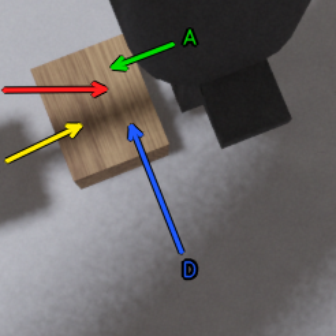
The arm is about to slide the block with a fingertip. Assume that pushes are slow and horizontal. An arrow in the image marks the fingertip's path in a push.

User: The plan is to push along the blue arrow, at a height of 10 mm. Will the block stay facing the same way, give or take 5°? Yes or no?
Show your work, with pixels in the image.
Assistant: The push goes from [181, 251] to [131, 126].
In the image, it goes mostly up.
The center of mass is at [102, 114].
The push's line passes right of the center of mass.
Pushing up, right of the center of mass, turns it counterclockwise.
Answer: No
